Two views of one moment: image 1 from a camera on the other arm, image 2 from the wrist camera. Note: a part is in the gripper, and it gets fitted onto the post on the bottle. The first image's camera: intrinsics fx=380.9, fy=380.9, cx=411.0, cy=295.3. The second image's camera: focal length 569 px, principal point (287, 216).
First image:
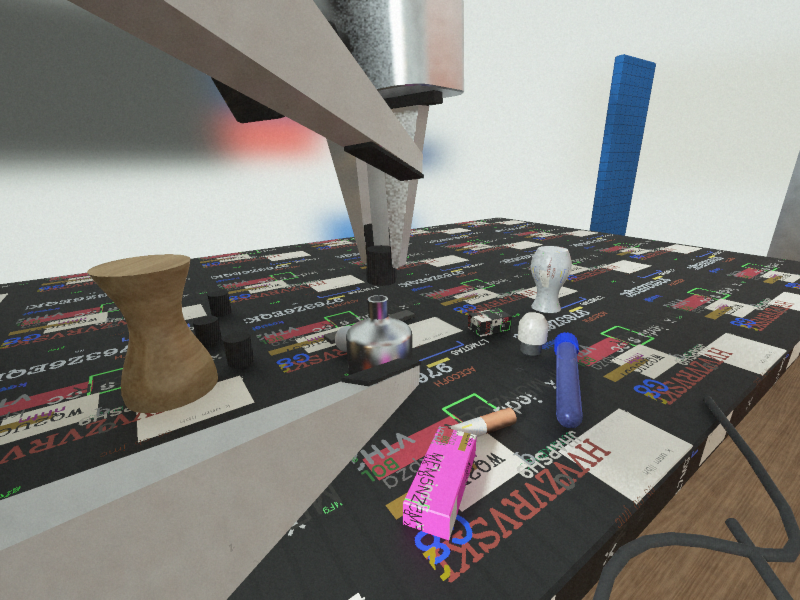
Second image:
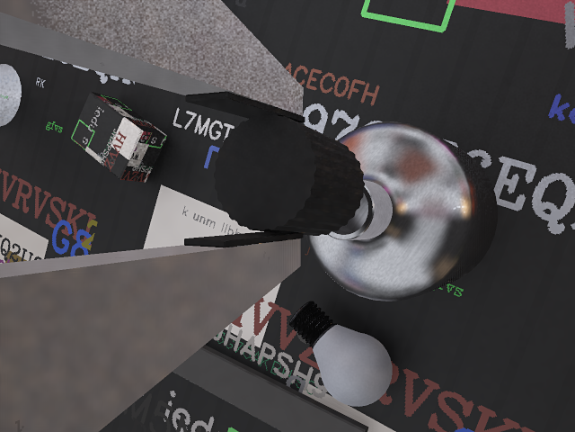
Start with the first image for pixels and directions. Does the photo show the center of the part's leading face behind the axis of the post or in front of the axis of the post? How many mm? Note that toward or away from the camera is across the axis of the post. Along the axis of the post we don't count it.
3 mm in front
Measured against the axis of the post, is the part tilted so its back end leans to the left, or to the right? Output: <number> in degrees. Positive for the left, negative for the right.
-2.1
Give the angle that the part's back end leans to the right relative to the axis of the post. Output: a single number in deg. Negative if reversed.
2.1
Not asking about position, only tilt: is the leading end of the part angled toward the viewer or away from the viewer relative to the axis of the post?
away
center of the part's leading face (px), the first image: (381, 280)
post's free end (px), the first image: (377, 298)
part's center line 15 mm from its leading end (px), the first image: (381, 260)
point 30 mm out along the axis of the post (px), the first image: (376, 257)
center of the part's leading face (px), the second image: (318, 186)
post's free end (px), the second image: (343, 208)
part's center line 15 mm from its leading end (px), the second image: (283, 177)
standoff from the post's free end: 14 mm
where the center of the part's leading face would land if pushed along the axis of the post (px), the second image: (344, 190)
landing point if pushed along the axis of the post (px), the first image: (382, 299)
